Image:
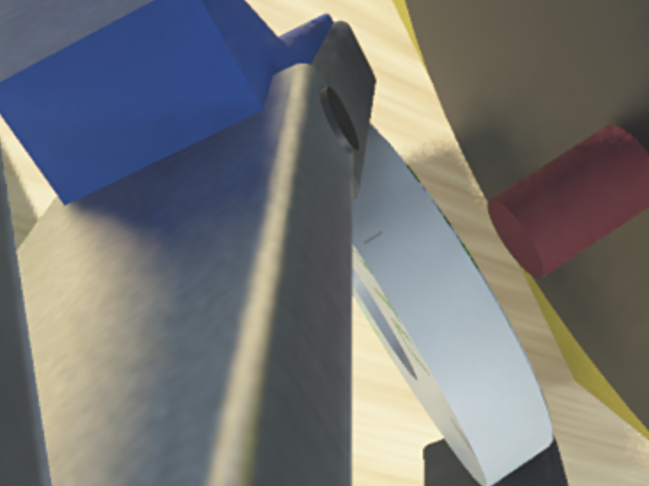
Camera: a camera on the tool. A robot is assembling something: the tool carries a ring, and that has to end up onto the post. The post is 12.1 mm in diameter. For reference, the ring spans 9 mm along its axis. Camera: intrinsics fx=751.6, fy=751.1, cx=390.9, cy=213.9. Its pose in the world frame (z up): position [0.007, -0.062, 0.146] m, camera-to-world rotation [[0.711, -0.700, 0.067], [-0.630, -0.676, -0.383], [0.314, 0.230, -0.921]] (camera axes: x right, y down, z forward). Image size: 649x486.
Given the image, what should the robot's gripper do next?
It's lined up and straight, so slide it straight on.

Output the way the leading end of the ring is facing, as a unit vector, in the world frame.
[0.97, -0.25, 0.01]

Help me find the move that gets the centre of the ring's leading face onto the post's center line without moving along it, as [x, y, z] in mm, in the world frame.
[-0.5, -2.1, -0.1]

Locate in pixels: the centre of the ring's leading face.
[433, 273]

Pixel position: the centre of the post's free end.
[514, 239]

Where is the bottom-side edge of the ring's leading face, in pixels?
[540, 442]

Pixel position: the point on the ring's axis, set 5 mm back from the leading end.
[400, 294]

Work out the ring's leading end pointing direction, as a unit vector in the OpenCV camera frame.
[0.85, -0.51, 0.15]

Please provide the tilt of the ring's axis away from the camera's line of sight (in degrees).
81°

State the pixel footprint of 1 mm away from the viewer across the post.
2.1

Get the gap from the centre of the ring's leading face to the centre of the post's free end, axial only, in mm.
11 mm

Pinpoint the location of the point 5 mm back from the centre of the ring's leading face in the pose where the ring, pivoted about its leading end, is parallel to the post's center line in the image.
[400, 294]

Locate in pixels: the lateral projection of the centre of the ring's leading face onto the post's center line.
[440, 286]

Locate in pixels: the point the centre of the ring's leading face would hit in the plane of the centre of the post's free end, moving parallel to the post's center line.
[508, 225]
